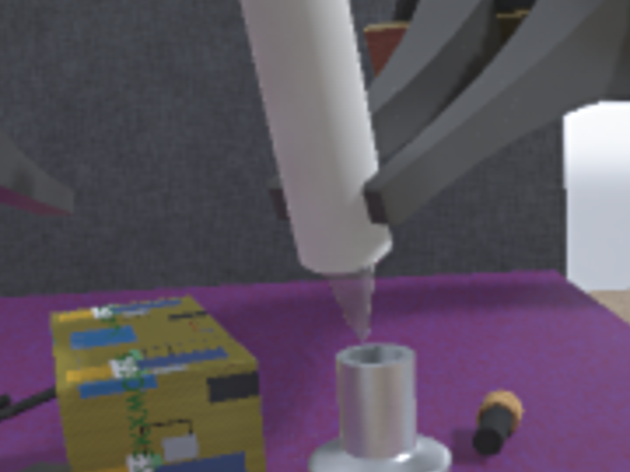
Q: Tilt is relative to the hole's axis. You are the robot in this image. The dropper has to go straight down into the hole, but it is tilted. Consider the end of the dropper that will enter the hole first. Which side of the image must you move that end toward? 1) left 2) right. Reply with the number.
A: 1
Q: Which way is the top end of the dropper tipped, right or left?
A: It's tipped left.
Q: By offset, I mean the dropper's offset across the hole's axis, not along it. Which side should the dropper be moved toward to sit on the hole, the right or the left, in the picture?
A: right
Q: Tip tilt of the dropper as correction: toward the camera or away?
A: As correction, the tip should be tilted 18° toward the camera.
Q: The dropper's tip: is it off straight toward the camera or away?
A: Away, by 18°.
